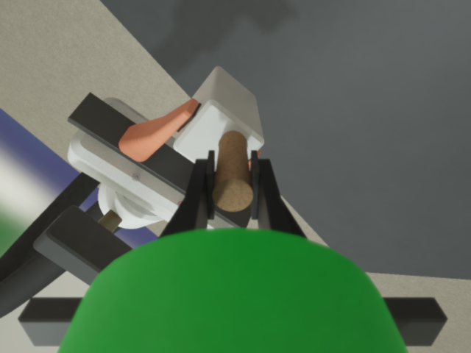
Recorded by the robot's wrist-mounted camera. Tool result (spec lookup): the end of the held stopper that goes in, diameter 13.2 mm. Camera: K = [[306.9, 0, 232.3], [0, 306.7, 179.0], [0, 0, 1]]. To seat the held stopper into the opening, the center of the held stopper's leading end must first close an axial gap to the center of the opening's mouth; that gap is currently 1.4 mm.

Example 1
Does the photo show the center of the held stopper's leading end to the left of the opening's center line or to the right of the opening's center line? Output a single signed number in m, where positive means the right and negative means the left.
-0.0001
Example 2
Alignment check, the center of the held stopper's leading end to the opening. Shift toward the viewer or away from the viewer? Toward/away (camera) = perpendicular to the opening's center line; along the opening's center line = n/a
away
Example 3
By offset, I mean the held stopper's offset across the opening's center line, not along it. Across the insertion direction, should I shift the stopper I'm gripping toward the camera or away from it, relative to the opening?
I should shift it away from the camera.
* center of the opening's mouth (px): (233, 145)
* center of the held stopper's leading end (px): (232, 142)
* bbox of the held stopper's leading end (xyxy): [219, 130, 246, 154]
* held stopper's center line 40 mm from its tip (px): (232, 192)
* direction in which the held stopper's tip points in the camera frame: [0.00, -0.54, 0.84]
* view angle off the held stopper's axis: 26 deg
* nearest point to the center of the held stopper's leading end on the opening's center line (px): (233, 146)
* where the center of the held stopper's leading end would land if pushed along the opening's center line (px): (232, 141)
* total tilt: 0 deg
